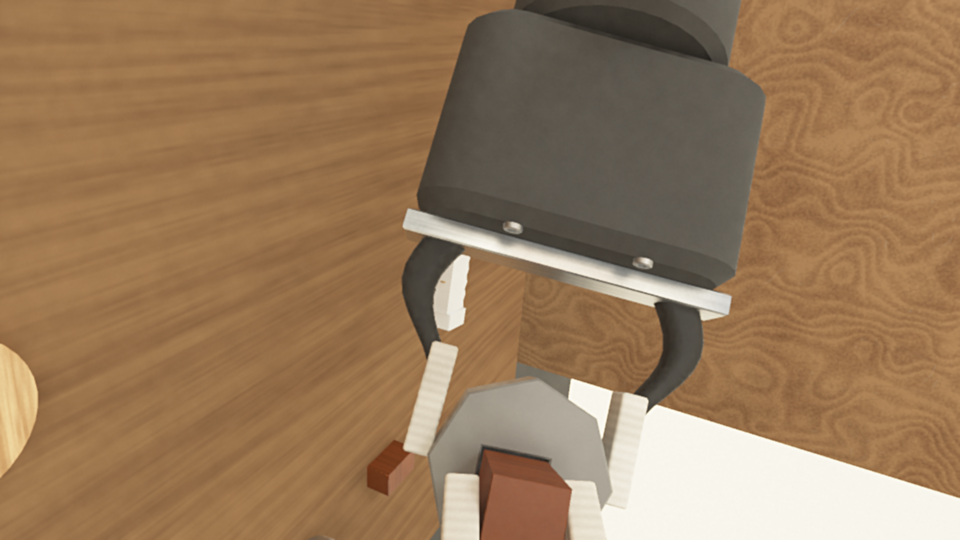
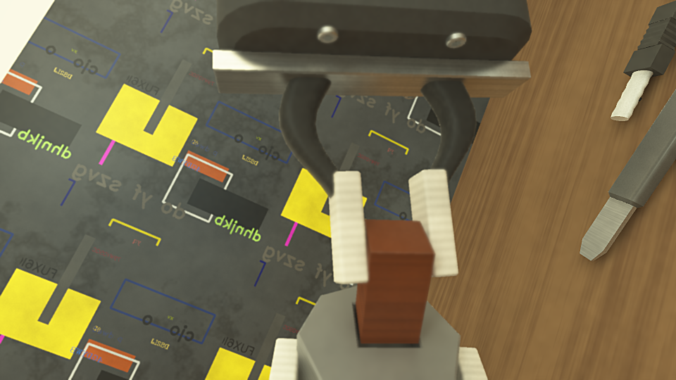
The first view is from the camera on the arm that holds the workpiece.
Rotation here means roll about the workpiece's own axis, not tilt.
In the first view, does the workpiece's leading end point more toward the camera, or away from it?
Away
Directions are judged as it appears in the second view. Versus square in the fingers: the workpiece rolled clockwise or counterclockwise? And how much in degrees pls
8 degrees clockwise
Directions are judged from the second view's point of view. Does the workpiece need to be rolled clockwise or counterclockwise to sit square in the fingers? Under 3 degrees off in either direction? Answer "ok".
Counterclockwise
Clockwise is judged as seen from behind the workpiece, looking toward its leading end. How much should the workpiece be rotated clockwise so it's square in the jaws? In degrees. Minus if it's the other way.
-8
